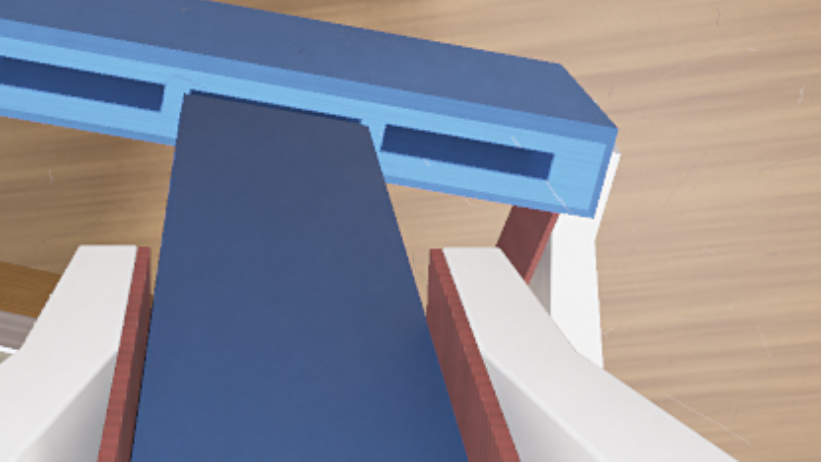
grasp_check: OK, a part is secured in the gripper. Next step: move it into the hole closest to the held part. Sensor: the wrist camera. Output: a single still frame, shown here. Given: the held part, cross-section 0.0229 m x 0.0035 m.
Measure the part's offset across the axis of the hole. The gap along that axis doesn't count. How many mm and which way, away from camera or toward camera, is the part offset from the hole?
4.3 mm toward the camera.

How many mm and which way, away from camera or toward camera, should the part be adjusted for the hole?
4.3 mm away from the camera.

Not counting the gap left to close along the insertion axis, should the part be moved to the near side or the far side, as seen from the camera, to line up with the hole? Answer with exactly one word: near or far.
far

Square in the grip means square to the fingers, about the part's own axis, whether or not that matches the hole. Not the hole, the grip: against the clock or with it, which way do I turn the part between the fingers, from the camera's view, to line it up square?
against

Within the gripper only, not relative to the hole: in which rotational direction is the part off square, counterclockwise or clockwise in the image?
Clockwise
